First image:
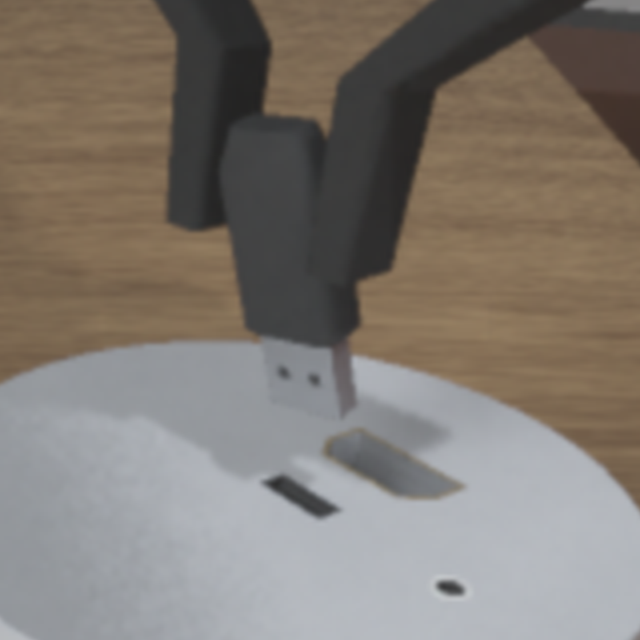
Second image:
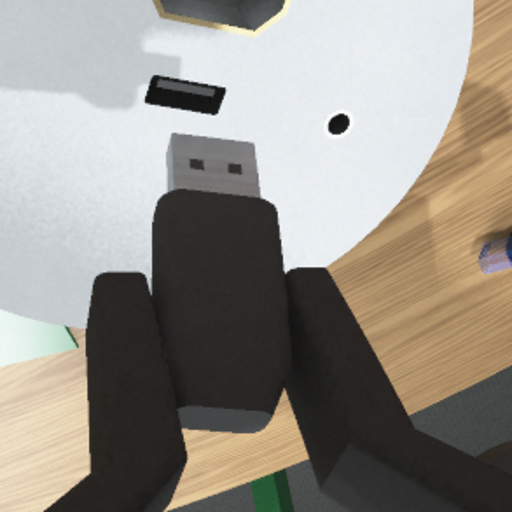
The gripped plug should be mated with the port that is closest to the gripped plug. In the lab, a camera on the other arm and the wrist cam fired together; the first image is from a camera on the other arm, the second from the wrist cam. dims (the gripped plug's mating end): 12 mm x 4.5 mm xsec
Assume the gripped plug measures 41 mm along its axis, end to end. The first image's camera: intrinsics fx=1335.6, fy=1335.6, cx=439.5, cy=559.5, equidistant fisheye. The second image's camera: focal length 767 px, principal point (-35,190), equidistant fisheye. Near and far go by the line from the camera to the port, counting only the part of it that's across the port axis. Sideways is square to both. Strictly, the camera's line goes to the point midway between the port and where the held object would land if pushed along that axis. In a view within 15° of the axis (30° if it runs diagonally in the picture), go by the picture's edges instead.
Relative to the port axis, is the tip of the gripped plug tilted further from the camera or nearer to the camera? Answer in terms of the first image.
further

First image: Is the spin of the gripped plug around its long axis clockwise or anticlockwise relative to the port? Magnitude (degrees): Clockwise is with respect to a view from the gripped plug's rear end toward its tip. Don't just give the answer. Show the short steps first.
Across its tip, its midline runs from (280,396) to (349,413)
Matched to the port, that would run from (284,393) to (345,416)
So it's rolled about 9° anticlockwise
Answer: anticlockwise, 9°

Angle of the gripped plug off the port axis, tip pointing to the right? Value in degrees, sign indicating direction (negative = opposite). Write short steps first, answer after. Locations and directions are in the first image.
Tip at (314,404)
30 mm back along its center line: (285,203)
If it were straight, that would be at (346,197)
The difference has a component of 59.7 px to the left
At about 7.76 px/mm, that's 59.7 / 7.76 = 7.7 mm
Its rear end leans asin(7.7 / 30) = 15° that way, so its tip points to the right
Answer: 15
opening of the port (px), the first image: (300,496)
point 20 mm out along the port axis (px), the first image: (319,369)
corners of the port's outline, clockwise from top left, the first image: (257,482), (283,473), (344,510), (318,520)
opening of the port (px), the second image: (185,95)
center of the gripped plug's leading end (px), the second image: (210,147)
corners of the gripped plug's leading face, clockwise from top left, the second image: (171,131), (254,141), (247,163), (165,153)
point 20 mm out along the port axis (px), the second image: (220,169)
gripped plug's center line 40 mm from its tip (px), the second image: (220,412)
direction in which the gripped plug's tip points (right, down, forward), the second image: [0.16, -0.75, 0.64]
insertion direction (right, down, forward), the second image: [0.00, -0.60, 0.80]
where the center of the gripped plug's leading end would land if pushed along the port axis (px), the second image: (185,95)
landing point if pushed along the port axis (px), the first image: (300,496)
